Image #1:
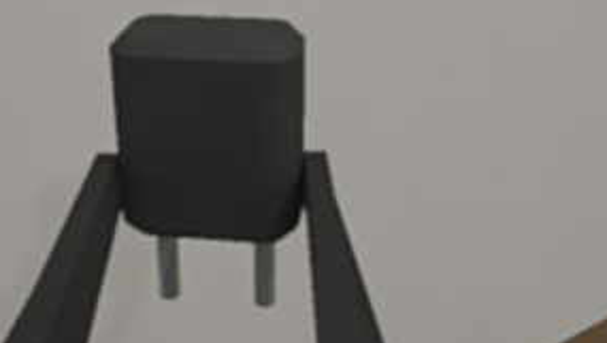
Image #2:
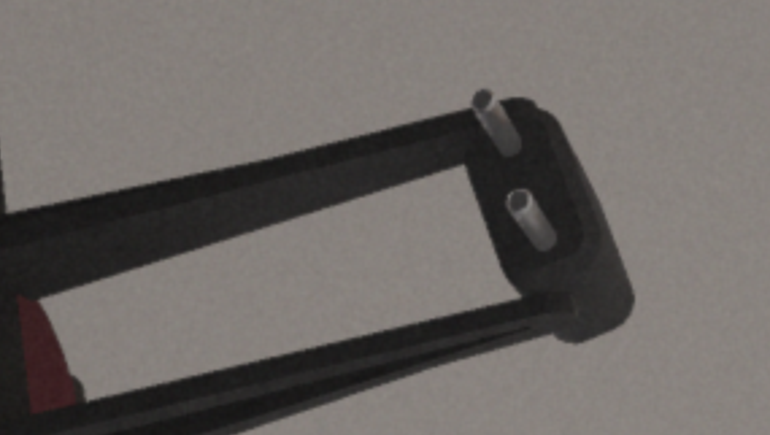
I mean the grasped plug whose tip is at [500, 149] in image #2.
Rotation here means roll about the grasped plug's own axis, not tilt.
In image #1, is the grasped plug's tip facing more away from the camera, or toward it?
Away

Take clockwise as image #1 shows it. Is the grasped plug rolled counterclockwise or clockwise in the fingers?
Clockwise

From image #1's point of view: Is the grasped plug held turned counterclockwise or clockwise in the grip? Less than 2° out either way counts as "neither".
Clockwise

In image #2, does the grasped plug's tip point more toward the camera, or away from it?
Toward
